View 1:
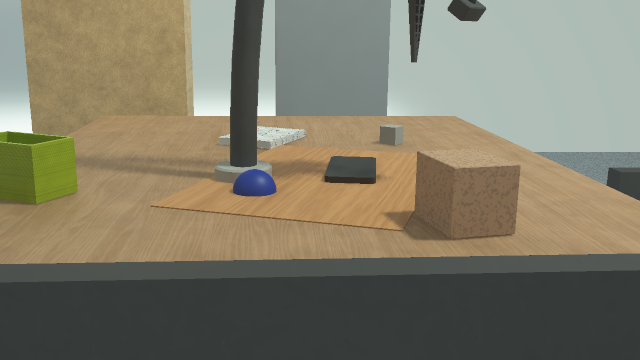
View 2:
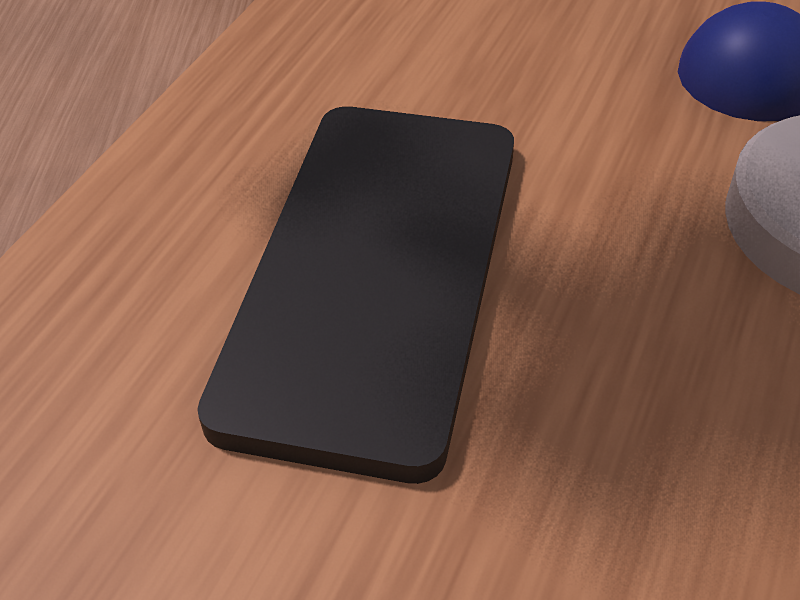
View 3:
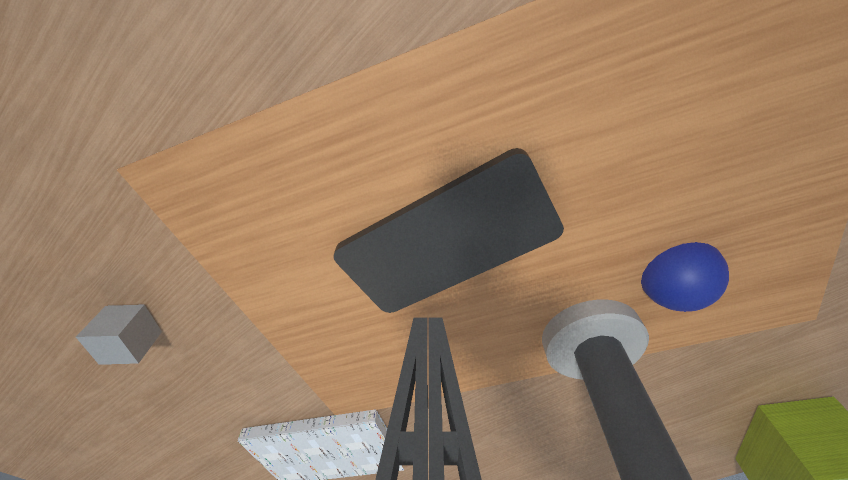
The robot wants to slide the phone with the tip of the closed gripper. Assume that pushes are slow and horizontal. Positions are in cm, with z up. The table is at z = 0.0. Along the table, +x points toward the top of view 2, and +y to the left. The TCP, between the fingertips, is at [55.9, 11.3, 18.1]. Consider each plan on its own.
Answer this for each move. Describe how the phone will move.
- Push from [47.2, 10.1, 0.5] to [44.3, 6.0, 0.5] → It slides, and turns counterclockwise by about 15° (seen from above).
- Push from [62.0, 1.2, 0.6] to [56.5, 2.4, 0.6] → It slides along with almost no turn.
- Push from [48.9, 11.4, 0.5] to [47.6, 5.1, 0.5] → It slides, and turns counterclockwise by about 15° (seen from above).
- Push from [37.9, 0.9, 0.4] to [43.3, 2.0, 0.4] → It slides along with almost no turn.
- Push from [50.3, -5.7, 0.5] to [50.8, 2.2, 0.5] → It slides, and turns counterclockwise by about 10° (seen from above).
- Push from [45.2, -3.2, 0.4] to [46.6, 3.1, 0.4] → It slides, and turns clockwise by about 20° (seen from above).
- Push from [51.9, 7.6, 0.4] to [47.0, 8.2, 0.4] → It slides along with almost no turn.
